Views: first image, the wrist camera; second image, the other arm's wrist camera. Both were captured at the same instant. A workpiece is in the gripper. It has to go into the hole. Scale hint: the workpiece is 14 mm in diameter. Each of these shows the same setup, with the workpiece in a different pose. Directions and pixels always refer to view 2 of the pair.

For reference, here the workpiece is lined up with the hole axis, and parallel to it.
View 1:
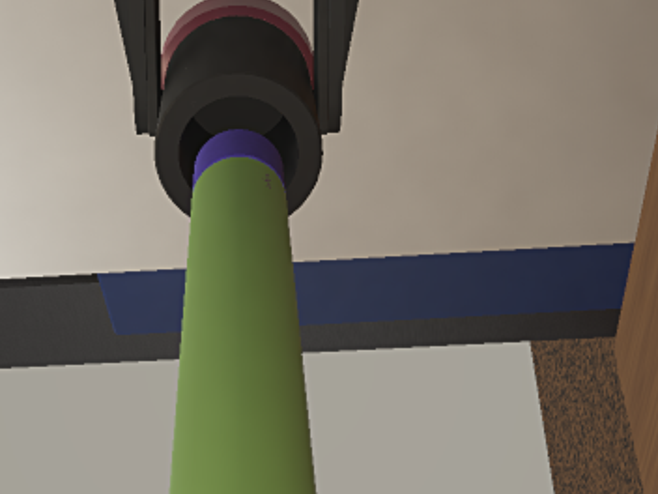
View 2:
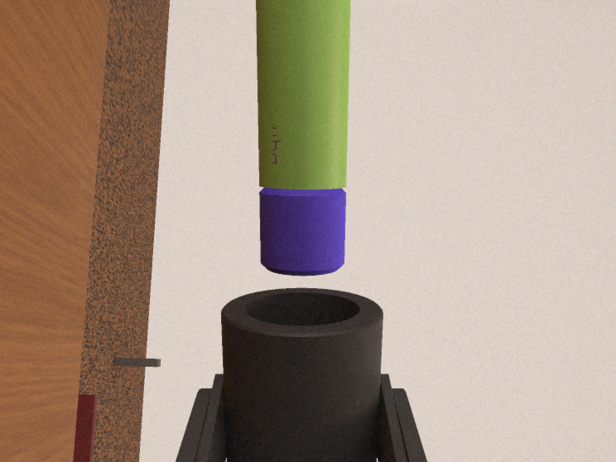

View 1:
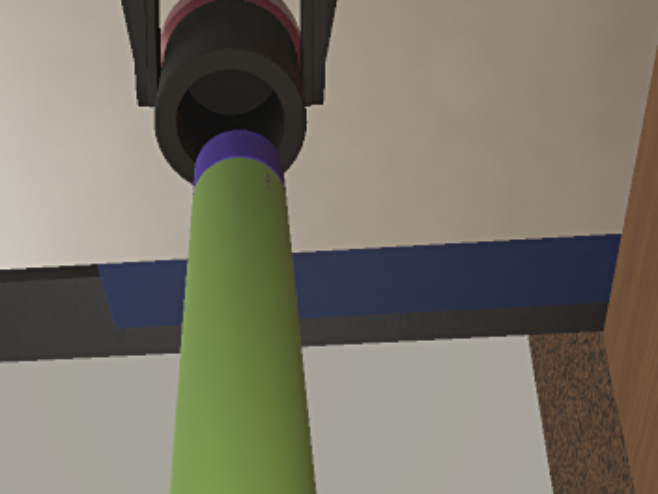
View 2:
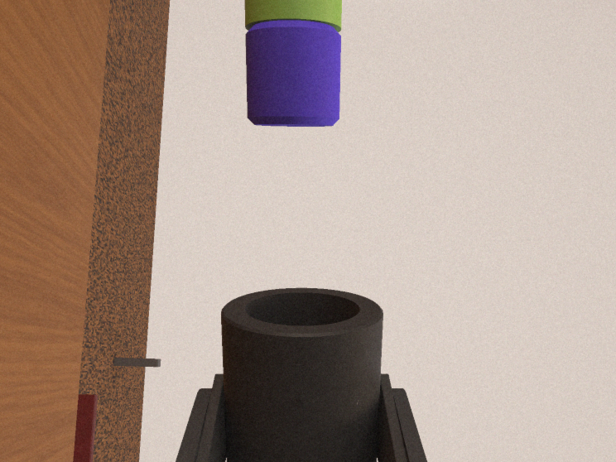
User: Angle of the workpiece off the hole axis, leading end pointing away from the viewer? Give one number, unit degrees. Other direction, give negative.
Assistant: 0
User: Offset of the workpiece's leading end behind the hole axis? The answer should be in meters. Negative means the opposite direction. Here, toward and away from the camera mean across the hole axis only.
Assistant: -0.0020
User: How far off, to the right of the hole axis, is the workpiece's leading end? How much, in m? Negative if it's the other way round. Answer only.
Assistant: -0.0015
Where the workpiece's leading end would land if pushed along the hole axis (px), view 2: [293, 310]

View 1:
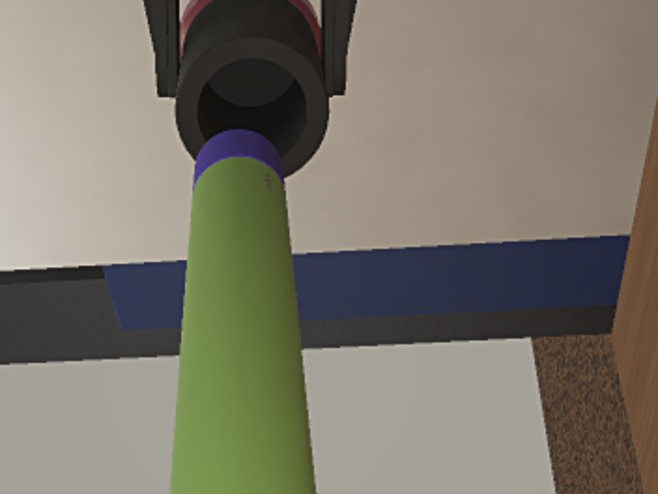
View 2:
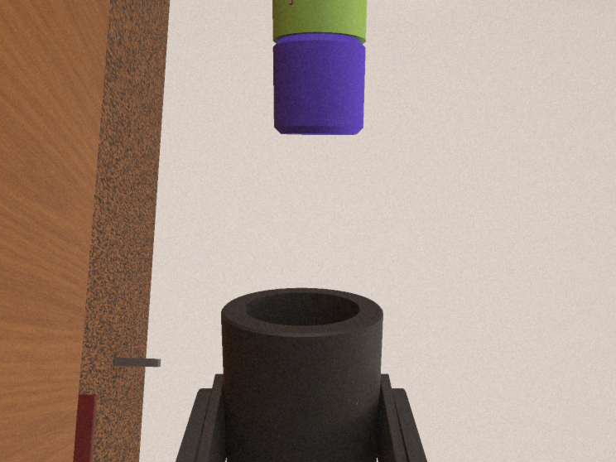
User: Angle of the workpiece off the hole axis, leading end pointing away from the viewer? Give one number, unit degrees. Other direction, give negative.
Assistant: 0
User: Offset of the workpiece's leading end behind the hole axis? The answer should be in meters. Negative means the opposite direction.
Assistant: 0.0003
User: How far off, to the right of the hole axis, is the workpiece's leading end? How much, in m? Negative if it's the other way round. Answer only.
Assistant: 0.0024
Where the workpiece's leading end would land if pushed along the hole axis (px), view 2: [316, 307]
